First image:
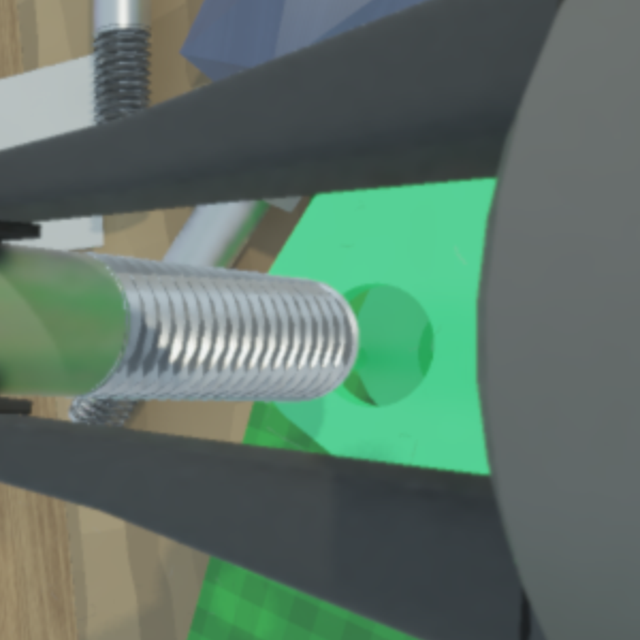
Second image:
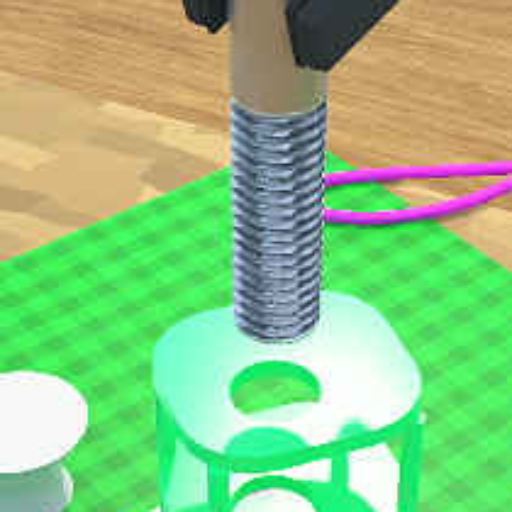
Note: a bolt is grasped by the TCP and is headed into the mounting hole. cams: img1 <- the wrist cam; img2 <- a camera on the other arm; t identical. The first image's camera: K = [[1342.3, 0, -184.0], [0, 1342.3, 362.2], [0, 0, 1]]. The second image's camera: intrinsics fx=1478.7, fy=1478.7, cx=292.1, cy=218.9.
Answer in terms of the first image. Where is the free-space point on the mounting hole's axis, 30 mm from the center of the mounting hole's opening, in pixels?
(276, 338)
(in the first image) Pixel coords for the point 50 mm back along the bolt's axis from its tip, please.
(108, 327)
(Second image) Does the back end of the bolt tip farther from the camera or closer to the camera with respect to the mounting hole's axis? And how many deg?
0°
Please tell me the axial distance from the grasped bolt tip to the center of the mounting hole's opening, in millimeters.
22 mm
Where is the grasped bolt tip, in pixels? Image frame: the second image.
(276, 318)
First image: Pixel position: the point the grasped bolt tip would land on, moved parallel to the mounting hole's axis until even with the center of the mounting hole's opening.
(372, 345)
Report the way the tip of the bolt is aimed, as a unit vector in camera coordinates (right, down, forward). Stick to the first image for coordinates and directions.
[0.77, 0.03, 0.63]
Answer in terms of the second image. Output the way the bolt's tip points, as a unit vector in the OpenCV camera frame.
[-0.01, 0.81, 0.58]
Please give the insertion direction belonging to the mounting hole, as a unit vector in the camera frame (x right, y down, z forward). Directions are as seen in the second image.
[-0.02, 0.81, 0.58]
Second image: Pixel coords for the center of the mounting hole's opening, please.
(275, 390)
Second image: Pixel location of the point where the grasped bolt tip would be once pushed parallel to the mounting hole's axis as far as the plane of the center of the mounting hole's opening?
(275, 390)
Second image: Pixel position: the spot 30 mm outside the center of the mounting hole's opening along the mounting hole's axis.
(276, 287)
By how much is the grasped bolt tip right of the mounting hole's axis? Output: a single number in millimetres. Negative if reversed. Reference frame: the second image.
0
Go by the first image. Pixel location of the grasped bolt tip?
(305, 340)
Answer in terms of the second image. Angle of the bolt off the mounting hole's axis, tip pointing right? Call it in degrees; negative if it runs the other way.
0
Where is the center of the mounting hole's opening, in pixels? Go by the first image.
(372, 345)
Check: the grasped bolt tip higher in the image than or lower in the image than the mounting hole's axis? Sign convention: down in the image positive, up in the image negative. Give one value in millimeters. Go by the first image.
0
